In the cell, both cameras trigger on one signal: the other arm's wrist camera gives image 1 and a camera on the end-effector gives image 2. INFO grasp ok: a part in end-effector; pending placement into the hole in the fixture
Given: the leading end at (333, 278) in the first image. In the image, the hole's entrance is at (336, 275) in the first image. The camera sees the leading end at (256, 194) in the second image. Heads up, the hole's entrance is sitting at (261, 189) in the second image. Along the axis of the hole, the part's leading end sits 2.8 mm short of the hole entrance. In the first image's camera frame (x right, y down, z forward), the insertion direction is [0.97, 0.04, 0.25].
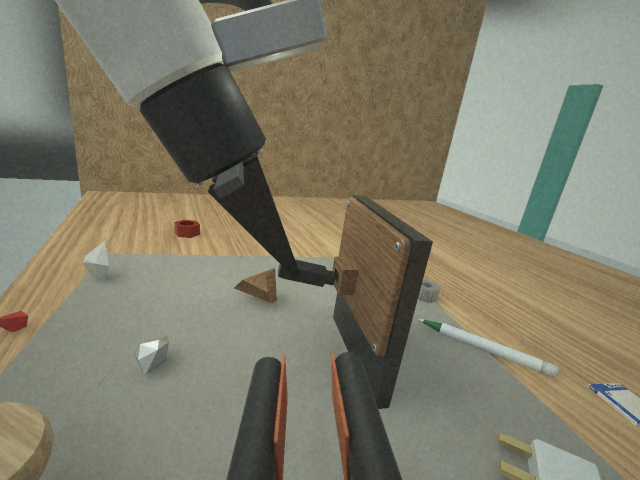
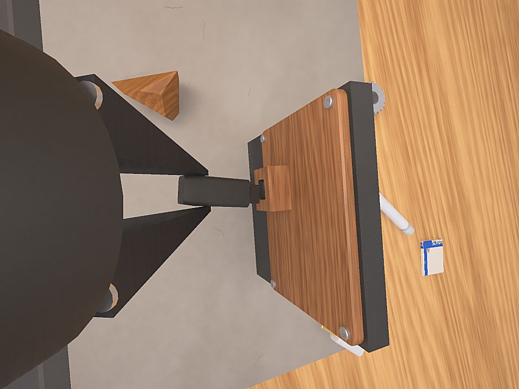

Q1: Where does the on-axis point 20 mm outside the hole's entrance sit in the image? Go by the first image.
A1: (312, 274)
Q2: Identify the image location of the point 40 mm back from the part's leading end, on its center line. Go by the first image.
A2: (285, 268)
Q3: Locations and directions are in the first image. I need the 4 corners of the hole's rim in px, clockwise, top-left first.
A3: (335, 267), (339, 273), (337, 283), (333, 276)
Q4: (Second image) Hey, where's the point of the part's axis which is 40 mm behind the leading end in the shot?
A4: (189, 190)
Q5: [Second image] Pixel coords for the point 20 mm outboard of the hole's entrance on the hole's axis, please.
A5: (229, 191)
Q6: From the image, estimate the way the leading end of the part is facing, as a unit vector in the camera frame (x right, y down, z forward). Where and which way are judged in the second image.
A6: [0.86, 0.05, 0.51]
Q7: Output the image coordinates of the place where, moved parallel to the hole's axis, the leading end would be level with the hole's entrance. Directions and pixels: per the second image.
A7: (260, 194)
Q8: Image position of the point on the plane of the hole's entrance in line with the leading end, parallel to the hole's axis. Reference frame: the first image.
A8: (336, 278)
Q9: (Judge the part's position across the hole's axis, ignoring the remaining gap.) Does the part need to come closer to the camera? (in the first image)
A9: No.
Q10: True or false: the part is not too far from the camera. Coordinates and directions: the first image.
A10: True
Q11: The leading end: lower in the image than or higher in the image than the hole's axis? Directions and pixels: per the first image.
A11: lower
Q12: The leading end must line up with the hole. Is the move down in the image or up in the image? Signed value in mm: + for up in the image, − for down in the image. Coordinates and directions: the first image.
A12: +3
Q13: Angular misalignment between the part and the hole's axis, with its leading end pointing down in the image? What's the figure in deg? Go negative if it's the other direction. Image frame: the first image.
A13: +10.9
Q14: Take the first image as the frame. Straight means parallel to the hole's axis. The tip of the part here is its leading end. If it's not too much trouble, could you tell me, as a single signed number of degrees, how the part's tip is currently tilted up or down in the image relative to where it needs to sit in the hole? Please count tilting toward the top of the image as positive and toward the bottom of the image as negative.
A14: -10.9°
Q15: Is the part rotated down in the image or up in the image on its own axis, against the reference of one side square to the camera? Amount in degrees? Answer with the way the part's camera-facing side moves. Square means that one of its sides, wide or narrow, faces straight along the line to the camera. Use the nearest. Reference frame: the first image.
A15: Can't tell exactly from this view: probably between 1.0° down and 35.0° down. A closer look or another angle would help.
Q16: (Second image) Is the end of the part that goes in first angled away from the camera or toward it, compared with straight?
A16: away
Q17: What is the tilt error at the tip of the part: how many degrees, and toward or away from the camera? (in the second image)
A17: 8.9° away from the camera
